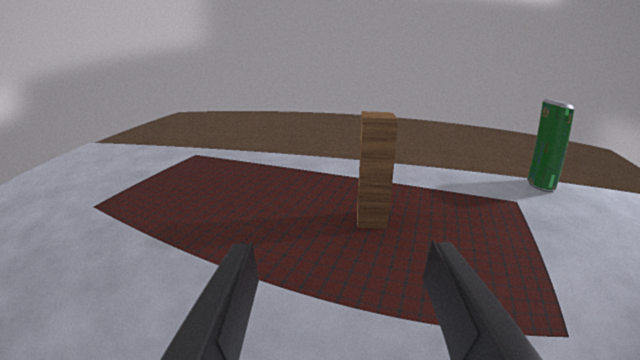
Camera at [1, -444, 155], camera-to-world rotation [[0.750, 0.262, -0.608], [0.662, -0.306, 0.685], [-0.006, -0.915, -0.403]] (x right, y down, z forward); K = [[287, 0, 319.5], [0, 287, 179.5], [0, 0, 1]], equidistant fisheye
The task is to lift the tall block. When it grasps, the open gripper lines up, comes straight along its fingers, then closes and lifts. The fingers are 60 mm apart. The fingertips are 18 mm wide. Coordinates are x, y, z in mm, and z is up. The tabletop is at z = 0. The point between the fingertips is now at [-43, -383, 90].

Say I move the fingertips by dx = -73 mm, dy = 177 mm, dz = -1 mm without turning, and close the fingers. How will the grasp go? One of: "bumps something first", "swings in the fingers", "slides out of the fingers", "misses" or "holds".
bumps something first

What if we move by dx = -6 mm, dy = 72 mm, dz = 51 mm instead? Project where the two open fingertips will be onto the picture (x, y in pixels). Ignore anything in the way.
[364, 89] and [478, 97]

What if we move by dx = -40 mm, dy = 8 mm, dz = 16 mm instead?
[211, 181] and [351, 181]

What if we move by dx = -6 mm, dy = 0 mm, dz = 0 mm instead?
[246, 254] and [412, 254]

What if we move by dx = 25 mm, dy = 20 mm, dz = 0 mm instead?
[348, 264] and [500, 254]

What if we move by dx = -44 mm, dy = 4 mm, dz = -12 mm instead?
[211, 236] and [336, 239]

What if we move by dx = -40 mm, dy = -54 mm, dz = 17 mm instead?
[76, 231] and [219, 247]
